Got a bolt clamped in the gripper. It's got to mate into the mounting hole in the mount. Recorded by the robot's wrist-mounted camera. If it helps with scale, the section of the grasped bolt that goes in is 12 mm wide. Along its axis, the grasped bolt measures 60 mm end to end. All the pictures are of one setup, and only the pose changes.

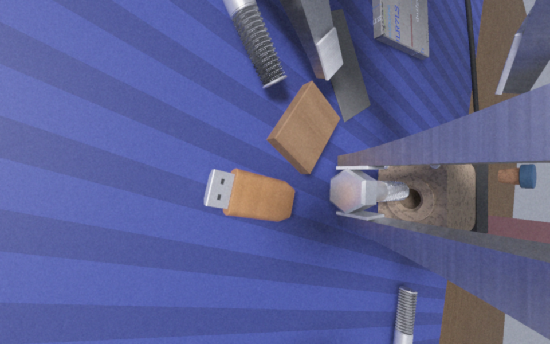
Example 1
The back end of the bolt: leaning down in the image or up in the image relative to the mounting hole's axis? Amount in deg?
up, 1°
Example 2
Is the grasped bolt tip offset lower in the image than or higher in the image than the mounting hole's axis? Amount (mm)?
higher, 5.2 mm
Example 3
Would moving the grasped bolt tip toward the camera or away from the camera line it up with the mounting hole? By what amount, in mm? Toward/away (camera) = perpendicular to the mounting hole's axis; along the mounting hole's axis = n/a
toward, 3.8 mm
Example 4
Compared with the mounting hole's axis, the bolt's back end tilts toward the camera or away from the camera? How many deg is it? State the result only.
toward, 5°
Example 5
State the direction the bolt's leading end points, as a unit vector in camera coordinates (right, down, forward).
[0.77, 0.05, 0.63]
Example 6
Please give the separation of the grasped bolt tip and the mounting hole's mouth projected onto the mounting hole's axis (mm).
0.7 mm

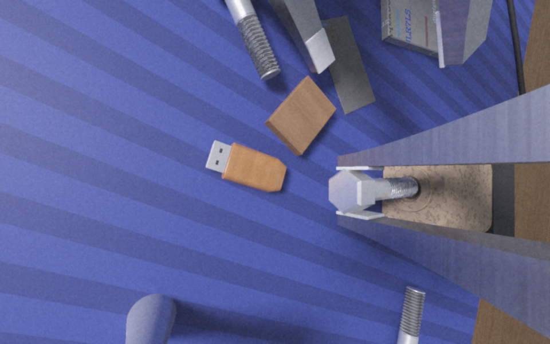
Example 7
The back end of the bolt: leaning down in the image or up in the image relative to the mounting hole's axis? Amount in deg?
down, 5°
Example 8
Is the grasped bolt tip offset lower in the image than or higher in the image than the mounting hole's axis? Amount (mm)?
higher, 1.2 mm
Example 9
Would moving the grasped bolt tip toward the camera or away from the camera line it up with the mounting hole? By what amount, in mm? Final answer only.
away, 1.8 mm
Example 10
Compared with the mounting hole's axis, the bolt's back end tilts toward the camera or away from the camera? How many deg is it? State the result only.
toward, 10°
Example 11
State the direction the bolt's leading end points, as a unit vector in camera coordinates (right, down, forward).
[0.84, 0.00, 0.55]
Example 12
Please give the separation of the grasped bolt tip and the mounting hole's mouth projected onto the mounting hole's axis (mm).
2.3 mm

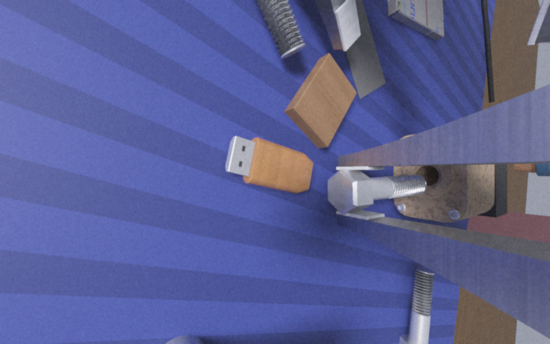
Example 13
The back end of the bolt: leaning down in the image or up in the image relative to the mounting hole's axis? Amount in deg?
down, 1°
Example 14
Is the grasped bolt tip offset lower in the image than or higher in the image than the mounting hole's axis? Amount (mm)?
lower, 5.1 mm
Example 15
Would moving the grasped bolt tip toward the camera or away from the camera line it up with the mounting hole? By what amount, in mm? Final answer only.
toward, 1.3 mm
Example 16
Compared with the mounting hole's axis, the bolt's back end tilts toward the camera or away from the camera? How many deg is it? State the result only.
away, 6°
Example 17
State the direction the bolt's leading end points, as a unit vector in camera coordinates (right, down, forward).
[0.89, -0.03, 0.46]
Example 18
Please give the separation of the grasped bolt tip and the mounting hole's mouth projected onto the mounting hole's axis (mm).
8.8 mm

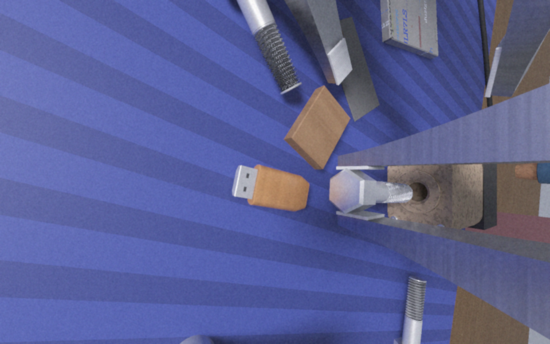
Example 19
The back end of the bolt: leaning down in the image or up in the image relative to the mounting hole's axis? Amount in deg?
up, 3°
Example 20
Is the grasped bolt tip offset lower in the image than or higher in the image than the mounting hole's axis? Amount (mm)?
higher, 0.1 mm
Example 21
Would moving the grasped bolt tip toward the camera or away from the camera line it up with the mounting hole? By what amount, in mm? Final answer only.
away, 0.1 mm
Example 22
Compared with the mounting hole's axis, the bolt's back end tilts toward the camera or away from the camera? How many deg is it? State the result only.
toward, 6°
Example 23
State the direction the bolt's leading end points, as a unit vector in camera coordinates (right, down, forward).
[0.80, 0.07, 0.60]
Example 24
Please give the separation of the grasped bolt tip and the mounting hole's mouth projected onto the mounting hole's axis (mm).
15.0 mm

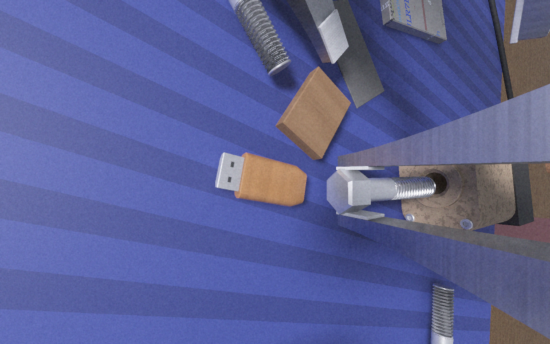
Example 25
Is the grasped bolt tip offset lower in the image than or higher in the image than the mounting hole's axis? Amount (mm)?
lower, 1.6 mm
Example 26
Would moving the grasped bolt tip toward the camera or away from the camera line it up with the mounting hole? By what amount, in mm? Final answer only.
toward, 0.7 mm
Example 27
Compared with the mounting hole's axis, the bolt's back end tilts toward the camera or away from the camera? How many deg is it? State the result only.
away, 8°
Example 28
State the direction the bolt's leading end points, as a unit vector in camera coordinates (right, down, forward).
[0.93, -0.02, 0.36]
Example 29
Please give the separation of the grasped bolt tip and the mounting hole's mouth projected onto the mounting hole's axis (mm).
5.9 mm

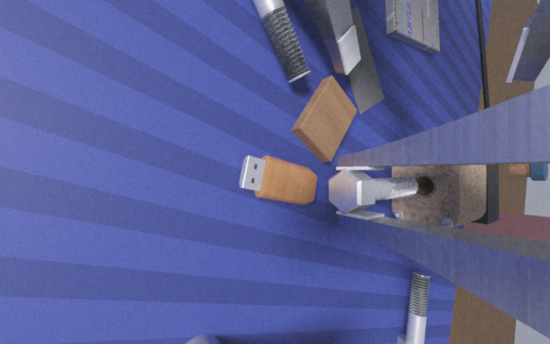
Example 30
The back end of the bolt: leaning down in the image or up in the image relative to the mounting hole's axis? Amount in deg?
0°
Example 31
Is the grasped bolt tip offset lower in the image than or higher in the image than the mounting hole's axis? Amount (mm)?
0.0 mm
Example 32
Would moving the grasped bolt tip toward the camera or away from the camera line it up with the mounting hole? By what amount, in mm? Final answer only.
0.0 mm
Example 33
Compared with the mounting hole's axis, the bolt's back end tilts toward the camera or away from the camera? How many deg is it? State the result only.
0°
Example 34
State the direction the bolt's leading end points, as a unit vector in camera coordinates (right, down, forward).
[0.84, 0.00, 0.55]
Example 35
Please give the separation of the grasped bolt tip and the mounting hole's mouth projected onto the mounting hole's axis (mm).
16.5 mm

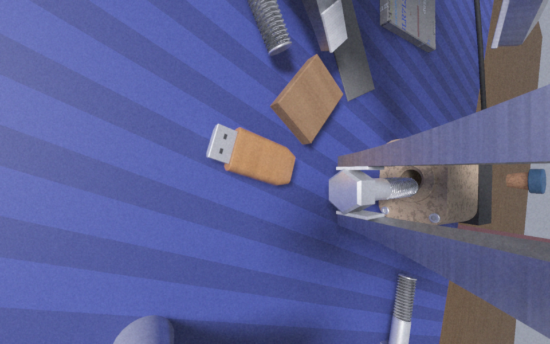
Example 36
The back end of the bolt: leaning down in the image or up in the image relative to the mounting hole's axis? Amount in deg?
down, 4°
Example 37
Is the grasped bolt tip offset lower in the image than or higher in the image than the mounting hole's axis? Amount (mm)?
lower, 4.7 mm
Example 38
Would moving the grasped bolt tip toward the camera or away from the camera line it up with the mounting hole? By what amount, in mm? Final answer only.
away, 0.9 mm
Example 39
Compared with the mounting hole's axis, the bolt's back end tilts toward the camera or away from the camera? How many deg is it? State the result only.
0°
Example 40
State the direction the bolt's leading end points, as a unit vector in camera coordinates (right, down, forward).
[0.84, 0.00, 0.55]
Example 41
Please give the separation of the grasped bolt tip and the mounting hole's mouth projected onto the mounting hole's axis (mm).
1.7 mm

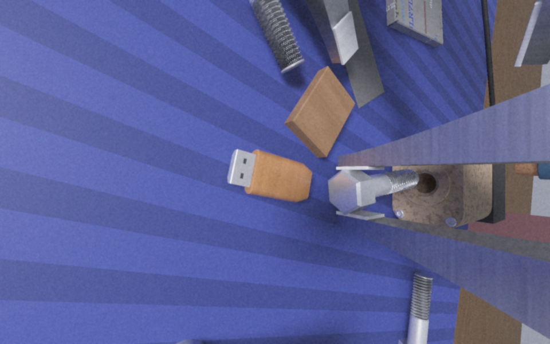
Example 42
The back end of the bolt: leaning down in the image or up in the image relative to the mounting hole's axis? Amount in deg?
down, 6°
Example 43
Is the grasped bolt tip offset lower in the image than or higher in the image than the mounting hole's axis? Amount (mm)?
higher, 3.4 mm
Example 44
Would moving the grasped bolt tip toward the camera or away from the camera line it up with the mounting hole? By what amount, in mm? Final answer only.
toward, 3.0 mm
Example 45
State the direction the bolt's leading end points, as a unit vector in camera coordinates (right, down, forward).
[0.84, -0.10, 0.54]
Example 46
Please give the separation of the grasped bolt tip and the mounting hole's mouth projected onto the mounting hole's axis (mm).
10.2 mm
